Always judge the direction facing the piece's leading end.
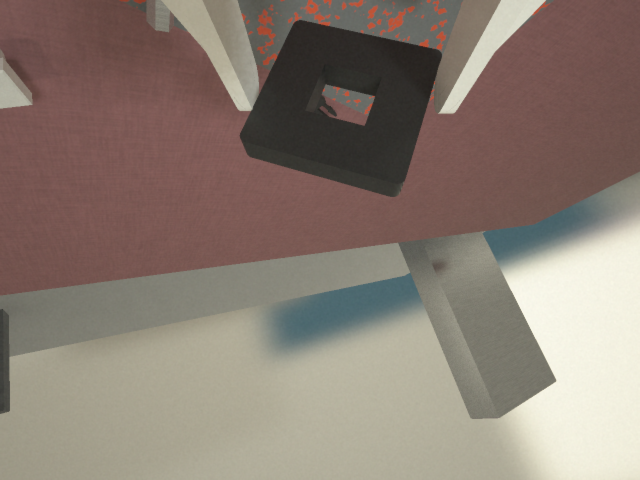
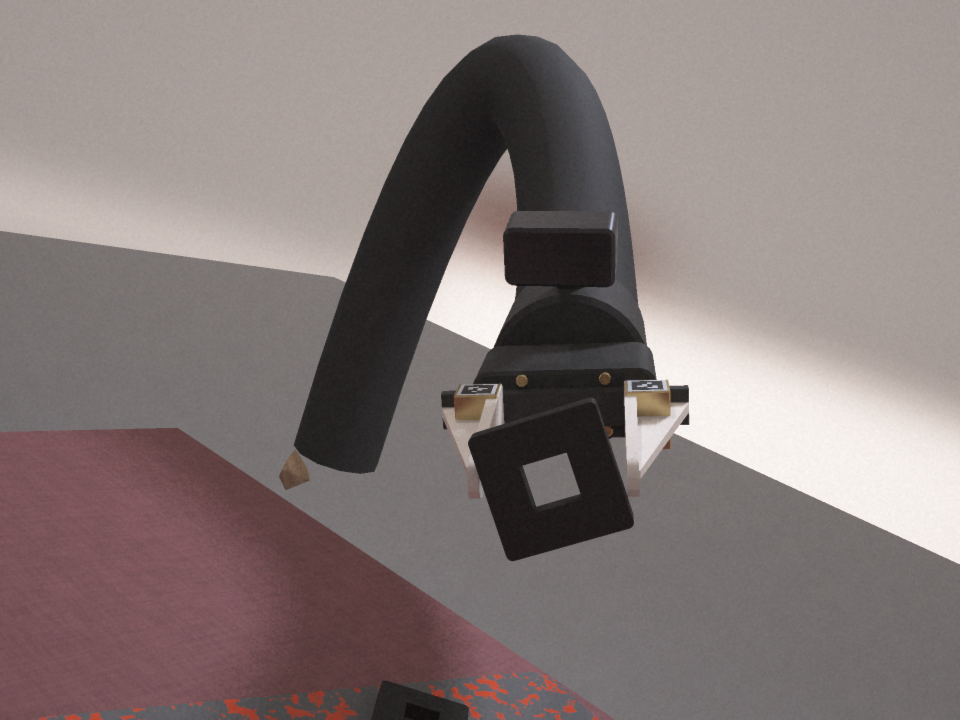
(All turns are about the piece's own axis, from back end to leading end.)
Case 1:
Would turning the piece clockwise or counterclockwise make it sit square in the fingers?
clockwise
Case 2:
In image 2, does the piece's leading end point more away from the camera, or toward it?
toward
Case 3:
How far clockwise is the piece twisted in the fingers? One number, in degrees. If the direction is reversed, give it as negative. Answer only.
-16
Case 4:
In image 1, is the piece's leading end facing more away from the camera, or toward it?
away
